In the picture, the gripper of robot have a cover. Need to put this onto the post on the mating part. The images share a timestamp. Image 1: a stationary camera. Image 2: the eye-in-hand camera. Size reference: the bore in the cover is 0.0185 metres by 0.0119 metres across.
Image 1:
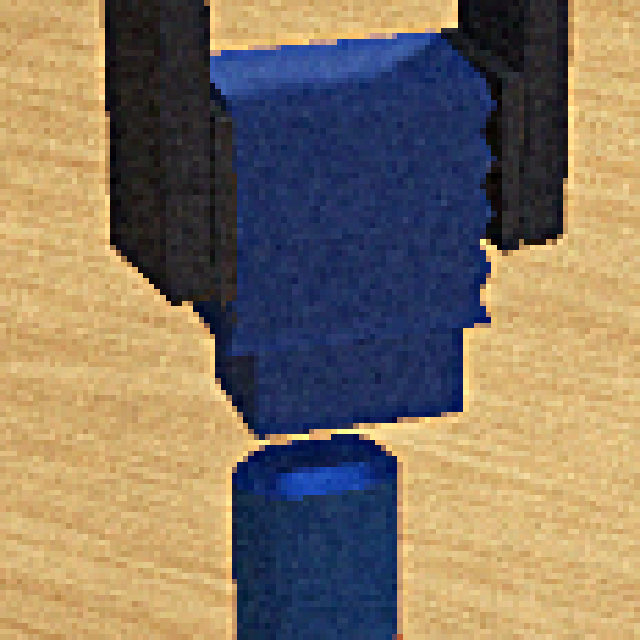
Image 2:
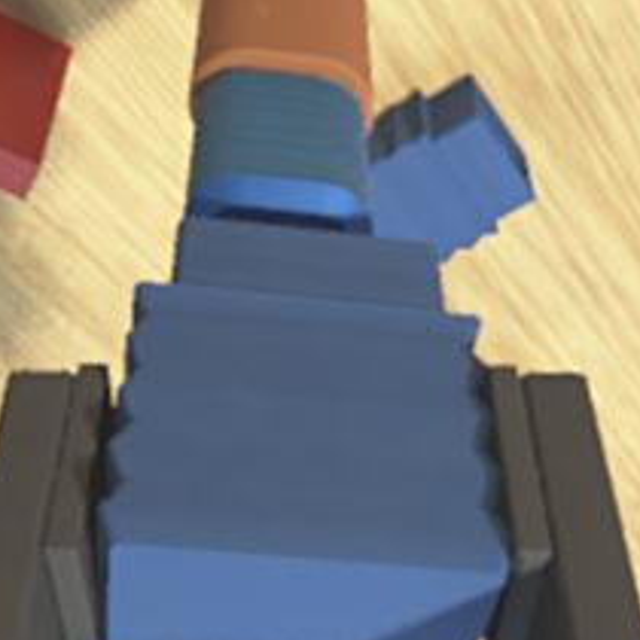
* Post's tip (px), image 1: (315, 453)
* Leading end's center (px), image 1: (338, 396)
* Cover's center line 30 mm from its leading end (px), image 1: (337, 123)
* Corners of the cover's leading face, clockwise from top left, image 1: (213, 379), (419, 354), (466, 414), (253, 441)
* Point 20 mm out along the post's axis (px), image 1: (313, 275)
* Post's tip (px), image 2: (277, 243)
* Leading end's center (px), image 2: (298, 300)
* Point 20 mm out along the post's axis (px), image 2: (273, 389)
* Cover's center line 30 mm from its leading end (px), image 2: (297, 559)
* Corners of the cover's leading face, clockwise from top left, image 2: (177, 213), (441, 241), (405, 378), (168, 355)
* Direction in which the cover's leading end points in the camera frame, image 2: [0.00, -0.72, 0.69]
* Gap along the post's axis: 6.7 mm
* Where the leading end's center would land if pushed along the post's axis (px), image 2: (298, 256)
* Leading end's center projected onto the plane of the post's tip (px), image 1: (338, 455)

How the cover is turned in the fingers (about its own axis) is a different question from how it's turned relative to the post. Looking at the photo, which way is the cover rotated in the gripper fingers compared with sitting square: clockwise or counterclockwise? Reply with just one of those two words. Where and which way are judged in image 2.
clockwise

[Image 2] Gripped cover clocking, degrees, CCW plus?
-7°

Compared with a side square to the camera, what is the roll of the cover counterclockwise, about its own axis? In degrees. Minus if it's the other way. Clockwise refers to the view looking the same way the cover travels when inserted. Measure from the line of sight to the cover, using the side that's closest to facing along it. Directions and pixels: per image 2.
-7

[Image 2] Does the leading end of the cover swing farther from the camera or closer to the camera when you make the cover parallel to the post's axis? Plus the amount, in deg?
0 deg

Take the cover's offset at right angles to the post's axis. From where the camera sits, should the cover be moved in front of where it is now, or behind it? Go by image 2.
in front

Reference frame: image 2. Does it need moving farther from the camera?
No.

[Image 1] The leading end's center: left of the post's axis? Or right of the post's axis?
Right
